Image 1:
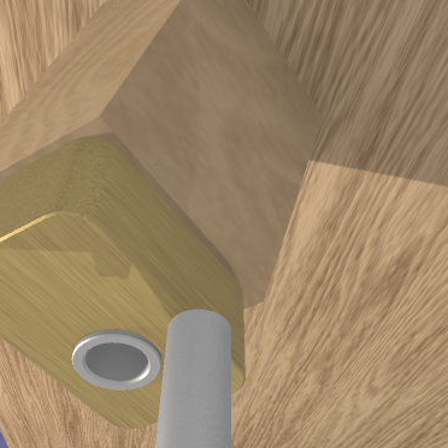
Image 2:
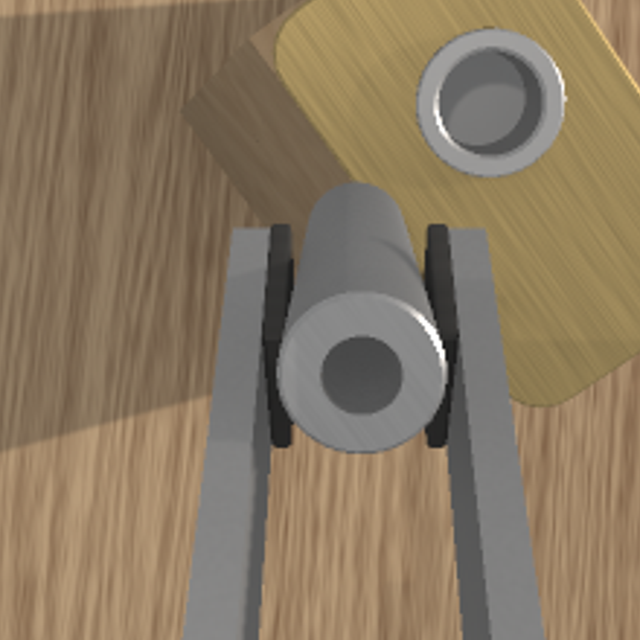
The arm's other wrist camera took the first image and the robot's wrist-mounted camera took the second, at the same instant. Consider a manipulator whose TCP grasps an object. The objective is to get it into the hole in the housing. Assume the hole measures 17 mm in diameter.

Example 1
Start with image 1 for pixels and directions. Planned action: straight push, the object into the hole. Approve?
No. Shift the object 20.1 mm to the left and 21.7 mm away from the viewer. Then slide it straight in.
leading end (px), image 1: (199, 330)
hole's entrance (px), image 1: (116, 364)
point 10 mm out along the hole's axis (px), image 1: (110, 399)
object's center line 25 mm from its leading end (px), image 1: (194, 431)
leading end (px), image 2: (356, 230)
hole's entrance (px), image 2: (491, 104)
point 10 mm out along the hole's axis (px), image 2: (500, 108)
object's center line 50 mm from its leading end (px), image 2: (359, 313)
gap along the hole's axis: 3.4 mm
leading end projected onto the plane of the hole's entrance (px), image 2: (356, 226)
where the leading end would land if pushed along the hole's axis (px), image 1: (200, 318)
